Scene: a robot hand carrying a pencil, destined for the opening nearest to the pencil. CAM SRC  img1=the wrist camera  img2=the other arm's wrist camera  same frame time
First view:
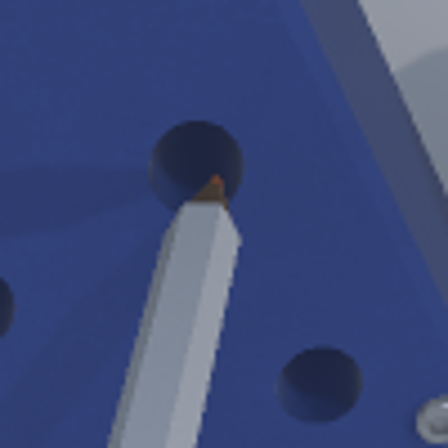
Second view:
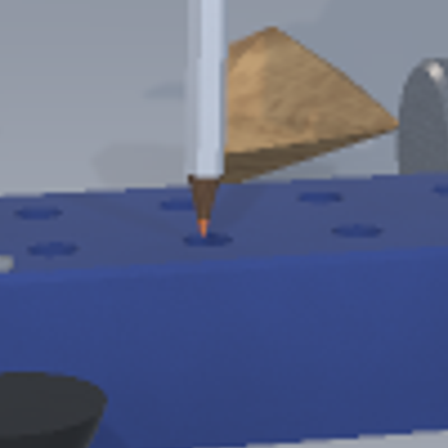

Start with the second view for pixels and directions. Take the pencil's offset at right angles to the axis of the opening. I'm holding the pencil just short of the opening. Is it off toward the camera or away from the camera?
It's off toward the camera.
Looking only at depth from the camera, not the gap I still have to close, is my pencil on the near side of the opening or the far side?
It's on the near side.
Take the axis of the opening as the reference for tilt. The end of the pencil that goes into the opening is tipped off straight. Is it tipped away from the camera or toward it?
toward
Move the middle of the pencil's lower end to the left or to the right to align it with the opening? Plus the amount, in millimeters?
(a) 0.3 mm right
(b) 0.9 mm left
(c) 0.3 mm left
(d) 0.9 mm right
d
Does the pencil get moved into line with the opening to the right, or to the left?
right
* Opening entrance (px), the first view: x=195, y=169
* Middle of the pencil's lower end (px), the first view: x=216, y=179
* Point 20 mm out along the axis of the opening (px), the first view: x=189, y=275
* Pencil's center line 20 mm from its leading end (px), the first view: x=190, y=284
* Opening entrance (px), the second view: x=207, y=240
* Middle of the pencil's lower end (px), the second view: x=203, y=234
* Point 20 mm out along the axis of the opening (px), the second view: x=206, y=134
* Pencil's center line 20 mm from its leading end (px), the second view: x=205, y=126
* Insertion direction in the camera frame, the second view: [0.01, 0.99, 0.16]
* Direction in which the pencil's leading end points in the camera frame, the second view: [-0.02, 1.00, 0.07]
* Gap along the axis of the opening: 1.6 mm
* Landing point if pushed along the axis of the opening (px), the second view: x=203, y=243
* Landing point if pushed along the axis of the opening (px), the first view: x=216, y=171
